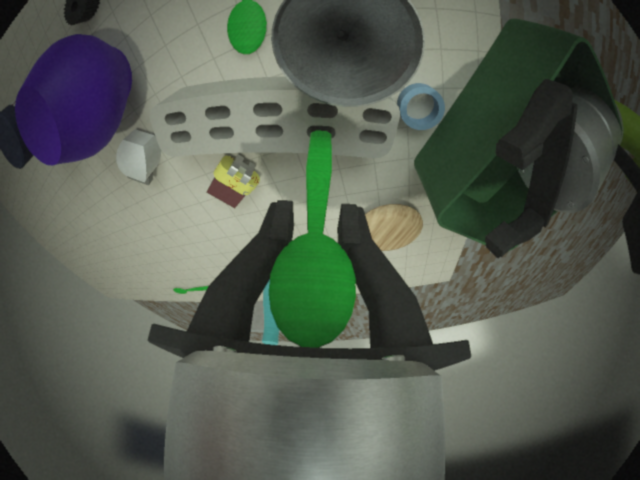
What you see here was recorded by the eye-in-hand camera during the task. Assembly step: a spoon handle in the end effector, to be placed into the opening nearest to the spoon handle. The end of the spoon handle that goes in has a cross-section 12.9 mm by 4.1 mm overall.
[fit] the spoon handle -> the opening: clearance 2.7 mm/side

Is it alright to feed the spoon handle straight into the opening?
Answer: Yes. It's lined up and straight, so slide it straight in.
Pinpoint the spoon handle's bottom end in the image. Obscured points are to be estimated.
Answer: (321, 132)
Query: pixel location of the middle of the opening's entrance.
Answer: (321, 132)
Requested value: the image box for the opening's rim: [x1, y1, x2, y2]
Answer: [306, 125, 335, 139]
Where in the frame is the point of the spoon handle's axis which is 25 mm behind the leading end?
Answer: (320, 152)
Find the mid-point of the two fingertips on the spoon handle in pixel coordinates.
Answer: (316, 214)
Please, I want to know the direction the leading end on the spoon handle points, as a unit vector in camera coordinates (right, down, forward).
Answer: [0.03, -0.79, 0.61]
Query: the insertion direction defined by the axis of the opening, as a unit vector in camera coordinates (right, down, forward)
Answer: [0.03, -0.79, 0.61]
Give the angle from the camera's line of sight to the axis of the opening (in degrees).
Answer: 25.9
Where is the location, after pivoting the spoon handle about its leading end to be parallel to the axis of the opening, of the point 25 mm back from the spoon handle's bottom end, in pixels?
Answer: (320, 152)
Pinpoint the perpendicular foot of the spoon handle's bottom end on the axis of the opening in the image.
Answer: (321, 132)
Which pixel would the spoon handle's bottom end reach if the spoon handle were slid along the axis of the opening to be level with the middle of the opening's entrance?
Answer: (321, 132)
